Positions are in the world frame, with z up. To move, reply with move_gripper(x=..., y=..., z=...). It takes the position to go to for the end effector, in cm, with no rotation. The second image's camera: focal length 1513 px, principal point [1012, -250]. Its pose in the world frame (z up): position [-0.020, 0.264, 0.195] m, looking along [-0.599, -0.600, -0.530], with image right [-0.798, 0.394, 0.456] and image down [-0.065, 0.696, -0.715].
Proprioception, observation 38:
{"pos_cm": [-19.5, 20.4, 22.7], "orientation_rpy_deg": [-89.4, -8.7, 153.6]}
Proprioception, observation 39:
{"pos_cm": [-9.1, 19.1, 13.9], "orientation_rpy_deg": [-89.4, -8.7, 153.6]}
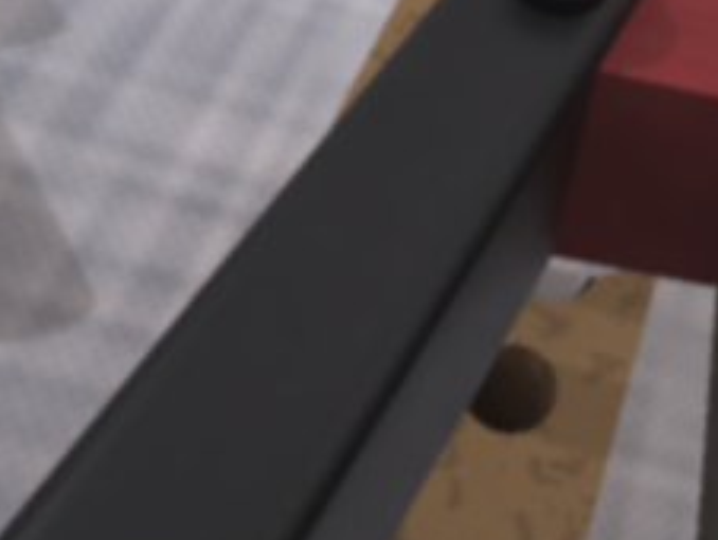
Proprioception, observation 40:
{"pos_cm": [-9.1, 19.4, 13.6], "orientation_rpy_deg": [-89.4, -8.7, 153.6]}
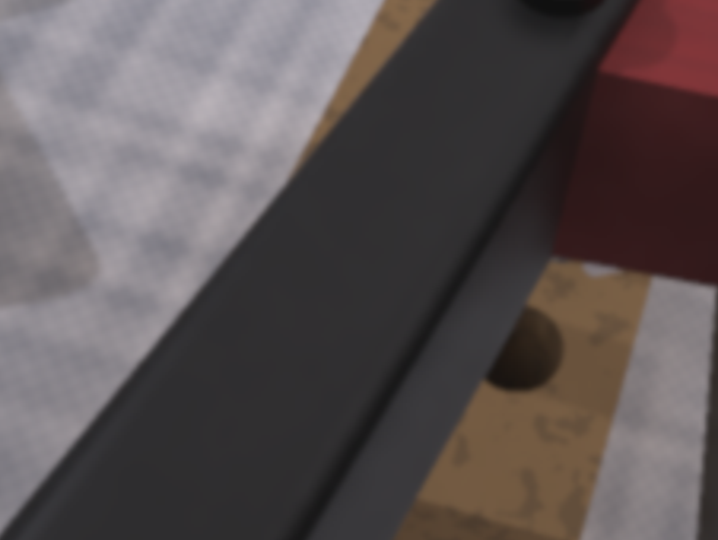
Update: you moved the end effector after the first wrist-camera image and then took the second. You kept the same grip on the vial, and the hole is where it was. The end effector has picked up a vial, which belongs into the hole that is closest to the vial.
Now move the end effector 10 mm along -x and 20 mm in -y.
move_gripper(x=-10.1, y=17.4, z=13.6)
